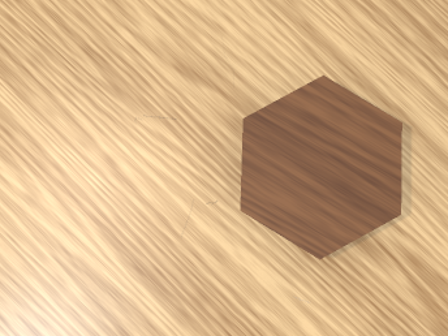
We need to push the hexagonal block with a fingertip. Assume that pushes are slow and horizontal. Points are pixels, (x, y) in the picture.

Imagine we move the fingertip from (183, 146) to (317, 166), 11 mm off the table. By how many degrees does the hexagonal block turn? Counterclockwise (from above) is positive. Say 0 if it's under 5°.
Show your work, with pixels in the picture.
In the picture, it goes mostly right.
The center of mass is at (320, 167).
The push's line passes through the center of mass.
Pushing right, through the center of mass, slides it with almost no turn.
Answer: 0
